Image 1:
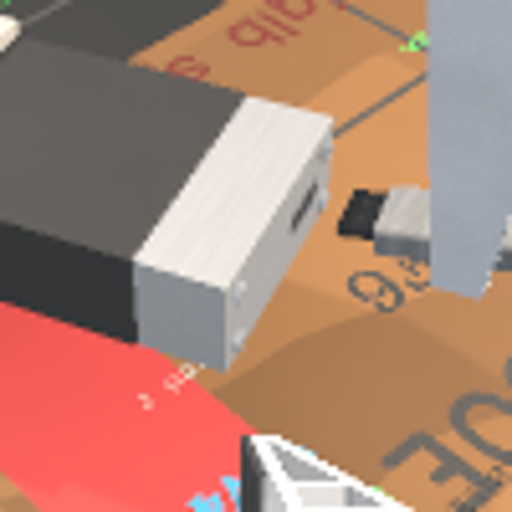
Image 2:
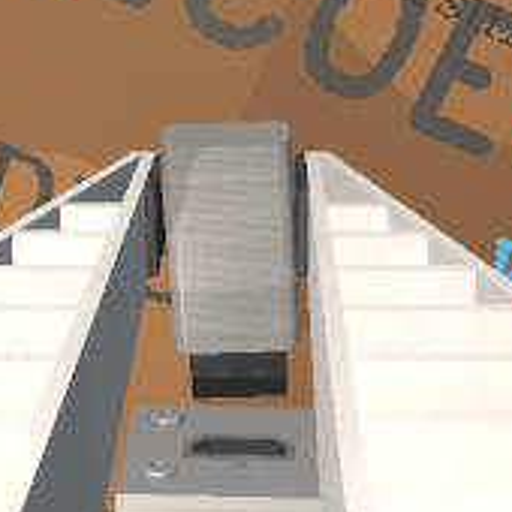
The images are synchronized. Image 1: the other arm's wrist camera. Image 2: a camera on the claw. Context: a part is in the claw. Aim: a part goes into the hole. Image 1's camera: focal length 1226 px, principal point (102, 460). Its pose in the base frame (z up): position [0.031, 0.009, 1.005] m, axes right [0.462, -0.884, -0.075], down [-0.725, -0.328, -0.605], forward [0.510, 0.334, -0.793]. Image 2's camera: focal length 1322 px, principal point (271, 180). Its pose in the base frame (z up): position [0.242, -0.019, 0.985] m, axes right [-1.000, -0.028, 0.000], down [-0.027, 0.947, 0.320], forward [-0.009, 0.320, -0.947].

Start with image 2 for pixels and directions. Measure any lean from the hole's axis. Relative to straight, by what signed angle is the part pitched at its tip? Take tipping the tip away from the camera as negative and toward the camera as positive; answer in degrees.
-7°
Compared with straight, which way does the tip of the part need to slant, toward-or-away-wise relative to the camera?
Toward the camera
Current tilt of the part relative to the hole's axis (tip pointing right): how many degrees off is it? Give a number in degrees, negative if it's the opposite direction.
4
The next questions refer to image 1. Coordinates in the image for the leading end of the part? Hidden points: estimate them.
(345, 215)
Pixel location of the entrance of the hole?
(304, 207)
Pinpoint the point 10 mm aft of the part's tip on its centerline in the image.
(387, 220)
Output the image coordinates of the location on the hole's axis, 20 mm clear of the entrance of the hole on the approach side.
(385, 229)
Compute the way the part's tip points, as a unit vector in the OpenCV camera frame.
[-0.90, -0.20, 0.40]
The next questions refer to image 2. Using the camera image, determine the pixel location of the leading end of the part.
(240, 389)
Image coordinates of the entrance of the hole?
(239, 446)
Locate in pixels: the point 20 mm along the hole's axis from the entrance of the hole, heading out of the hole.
(242, 326)
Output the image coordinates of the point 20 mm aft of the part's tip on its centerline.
(233, 272)
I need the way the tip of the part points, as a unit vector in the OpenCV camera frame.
[0.04, 0.90, 0.44]
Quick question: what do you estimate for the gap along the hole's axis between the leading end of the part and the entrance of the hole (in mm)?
10.2
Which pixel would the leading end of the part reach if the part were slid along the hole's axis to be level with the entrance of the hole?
(239, 450)
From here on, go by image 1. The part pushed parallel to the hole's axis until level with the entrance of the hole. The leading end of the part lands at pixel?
(304, 204)
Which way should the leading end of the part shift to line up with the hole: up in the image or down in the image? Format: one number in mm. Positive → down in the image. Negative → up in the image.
0.7
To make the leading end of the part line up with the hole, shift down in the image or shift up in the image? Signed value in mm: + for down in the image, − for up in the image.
0.7
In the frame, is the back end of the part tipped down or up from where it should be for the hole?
up
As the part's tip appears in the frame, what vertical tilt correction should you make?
Tip tilted up
